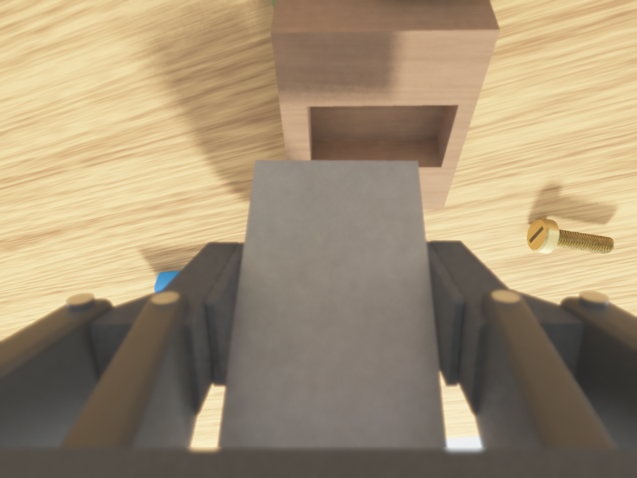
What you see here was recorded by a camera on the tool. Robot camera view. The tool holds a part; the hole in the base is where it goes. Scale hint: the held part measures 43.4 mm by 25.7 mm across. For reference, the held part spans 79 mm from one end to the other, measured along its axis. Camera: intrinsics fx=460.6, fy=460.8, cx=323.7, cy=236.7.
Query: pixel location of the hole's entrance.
(379, 139)

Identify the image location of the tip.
(336, 189)

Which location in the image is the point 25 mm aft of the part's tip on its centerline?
(335, 265)

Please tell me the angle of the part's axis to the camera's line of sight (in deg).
53

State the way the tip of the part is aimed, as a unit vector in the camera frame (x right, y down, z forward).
[0.03, -0.85, 0.52]

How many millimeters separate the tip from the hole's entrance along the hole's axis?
20.3 mm

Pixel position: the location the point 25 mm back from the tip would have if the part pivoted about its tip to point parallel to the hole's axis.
(336, 262)

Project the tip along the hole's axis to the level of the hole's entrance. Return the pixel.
(335, 139)

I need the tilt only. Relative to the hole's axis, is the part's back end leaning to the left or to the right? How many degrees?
1° left

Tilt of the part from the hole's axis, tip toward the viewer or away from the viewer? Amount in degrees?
3° toward

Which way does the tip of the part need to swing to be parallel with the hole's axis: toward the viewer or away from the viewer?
Away

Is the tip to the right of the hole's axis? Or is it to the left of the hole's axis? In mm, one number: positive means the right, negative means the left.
-13.6

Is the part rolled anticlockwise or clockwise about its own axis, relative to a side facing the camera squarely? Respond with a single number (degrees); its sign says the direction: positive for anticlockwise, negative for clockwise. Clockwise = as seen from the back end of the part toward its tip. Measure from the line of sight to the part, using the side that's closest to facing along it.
1
